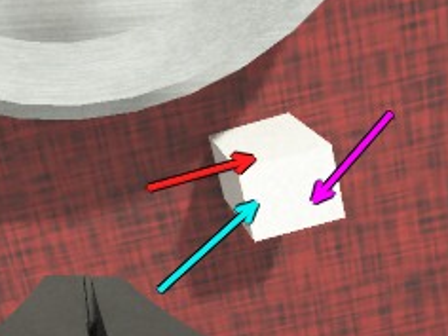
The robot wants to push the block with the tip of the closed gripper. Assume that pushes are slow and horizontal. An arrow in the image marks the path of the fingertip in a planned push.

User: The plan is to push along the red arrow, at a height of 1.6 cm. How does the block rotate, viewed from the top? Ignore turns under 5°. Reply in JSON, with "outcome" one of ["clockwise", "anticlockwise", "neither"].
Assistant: {"outcome": "clockwise"}
